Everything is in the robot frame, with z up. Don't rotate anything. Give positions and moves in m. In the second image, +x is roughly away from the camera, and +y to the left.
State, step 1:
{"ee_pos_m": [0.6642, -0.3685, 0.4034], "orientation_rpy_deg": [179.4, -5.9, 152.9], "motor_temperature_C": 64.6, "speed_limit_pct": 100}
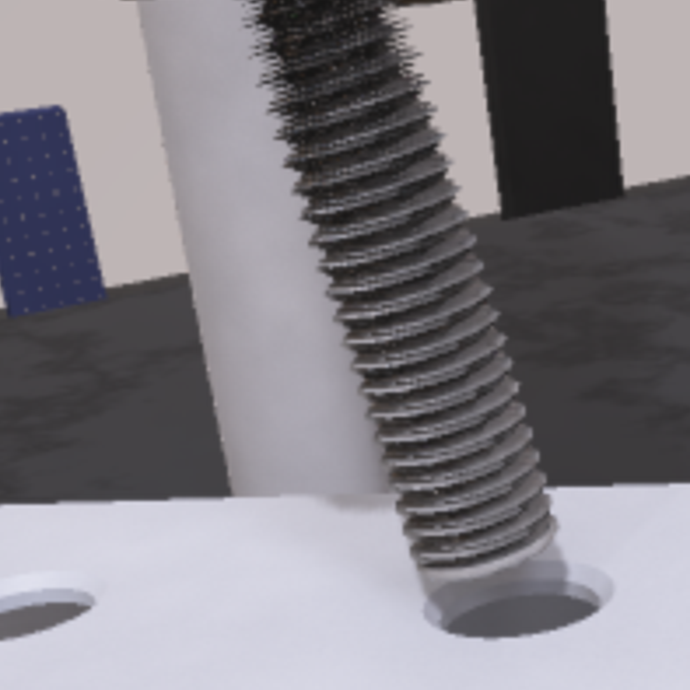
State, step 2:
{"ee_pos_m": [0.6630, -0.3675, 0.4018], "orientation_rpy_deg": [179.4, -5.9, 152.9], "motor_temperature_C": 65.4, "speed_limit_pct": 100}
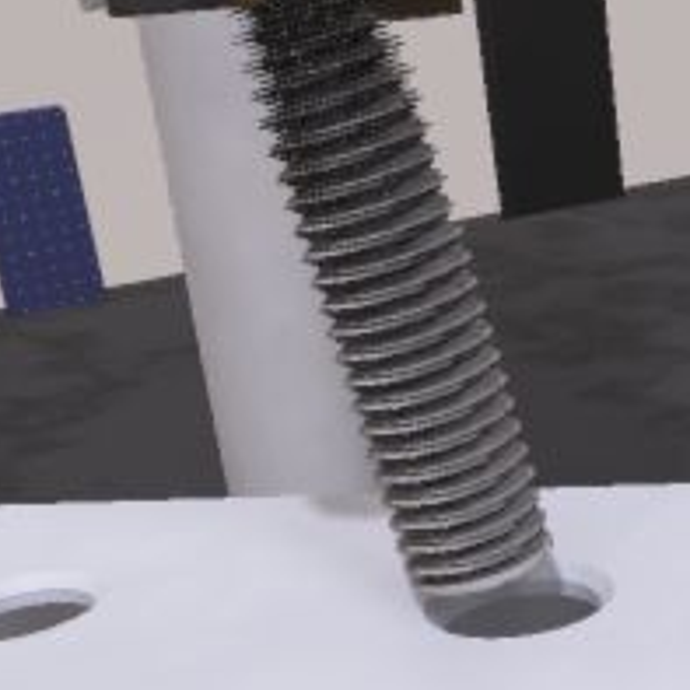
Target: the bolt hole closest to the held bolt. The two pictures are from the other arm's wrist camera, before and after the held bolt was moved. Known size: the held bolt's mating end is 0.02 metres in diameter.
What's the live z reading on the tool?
0.4018 m

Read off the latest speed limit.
100%
